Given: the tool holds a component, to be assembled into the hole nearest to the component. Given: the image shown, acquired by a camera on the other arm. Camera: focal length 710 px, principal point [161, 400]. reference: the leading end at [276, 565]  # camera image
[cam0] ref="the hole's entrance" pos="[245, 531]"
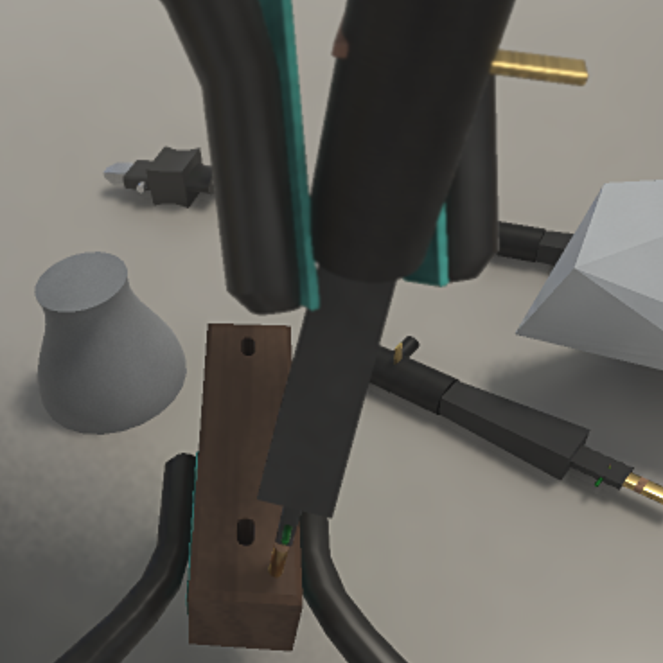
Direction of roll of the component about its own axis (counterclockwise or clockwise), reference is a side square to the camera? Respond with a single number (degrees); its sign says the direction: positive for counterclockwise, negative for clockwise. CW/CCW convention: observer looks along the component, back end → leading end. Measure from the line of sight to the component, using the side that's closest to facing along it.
3
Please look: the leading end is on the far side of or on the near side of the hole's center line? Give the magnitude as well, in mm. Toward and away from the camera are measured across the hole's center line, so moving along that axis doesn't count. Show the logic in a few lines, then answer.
Leading end at [276, 565], hole at [245, 531]
Gap along the axis ≈ 1.9 mm
Pushed straight in, it lands at [275, 572]
Its miss has a component of 35.8 px to the near side
Scale that way ≈ 6.21 px/mm
Offset = 35.8 / 6.21 = 5.8 mm
Answer: 5.8 mm to the near side
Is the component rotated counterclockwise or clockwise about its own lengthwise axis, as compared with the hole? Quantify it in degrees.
12° clockwise
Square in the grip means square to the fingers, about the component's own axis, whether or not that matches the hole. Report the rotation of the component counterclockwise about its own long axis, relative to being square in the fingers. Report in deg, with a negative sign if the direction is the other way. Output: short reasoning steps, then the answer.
Across its leading end, its midline runs from [269, 563] to [283, 566]
Square in the fingers, that would run from [270, 566] to [283, 563]
So it's rolled about 29° clockwise
Answer: -29
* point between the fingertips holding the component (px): [363, 293]
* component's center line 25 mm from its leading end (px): [306, 452]
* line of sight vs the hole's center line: 32°
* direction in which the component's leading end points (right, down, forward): [-0.01, 0.67, 0.75]
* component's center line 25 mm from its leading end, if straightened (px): [295, 451]
